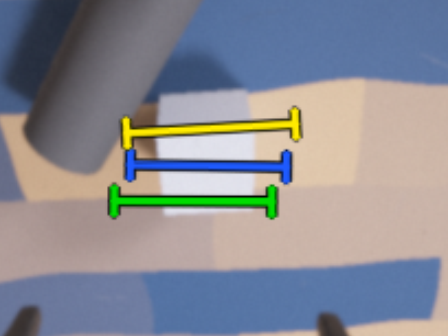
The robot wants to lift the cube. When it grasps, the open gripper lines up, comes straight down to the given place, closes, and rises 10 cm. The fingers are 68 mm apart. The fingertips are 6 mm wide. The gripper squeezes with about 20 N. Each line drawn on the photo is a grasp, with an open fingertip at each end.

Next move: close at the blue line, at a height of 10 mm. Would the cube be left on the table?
No.
